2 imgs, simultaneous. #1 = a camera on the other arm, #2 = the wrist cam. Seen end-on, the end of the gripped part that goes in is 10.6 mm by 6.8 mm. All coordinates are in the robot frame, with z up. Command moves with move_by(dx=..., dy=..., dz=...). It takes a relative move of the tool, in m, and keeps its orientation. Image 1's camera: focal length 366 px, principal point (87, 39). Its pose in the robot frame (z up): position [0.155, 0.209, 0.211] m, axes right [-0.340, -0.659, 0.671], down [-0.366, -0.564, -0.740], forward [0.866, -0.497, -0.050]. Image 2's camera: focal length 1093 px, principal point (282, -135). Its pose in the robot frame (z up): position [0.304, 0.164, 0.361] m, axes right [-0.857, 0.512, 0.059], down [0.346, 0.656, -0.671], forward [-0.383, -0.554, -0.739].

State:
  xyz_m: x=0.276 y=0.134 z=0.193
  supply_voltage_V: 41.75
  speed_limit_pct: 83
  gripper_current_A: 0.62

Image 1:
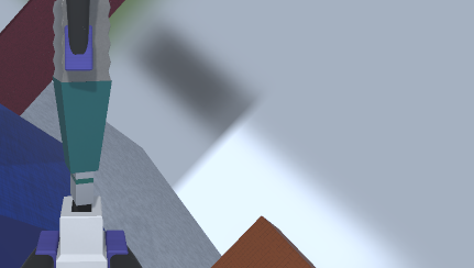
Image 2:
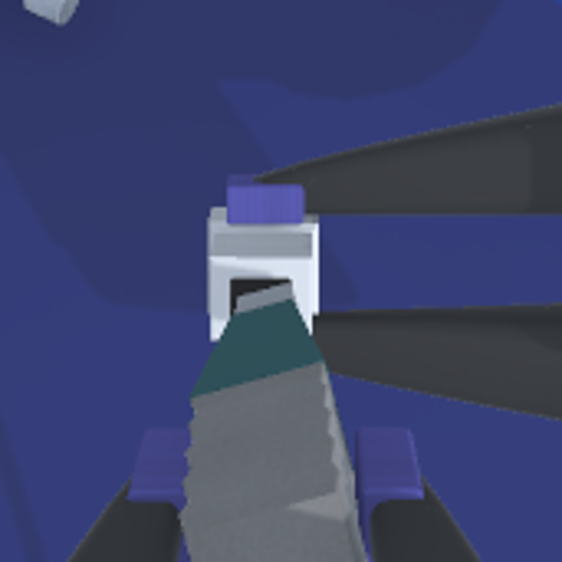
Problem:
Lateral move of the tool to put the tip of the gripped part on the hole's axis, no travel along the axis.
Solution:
move_by(dx=0.001, dy=-0.001, dz=0.000)
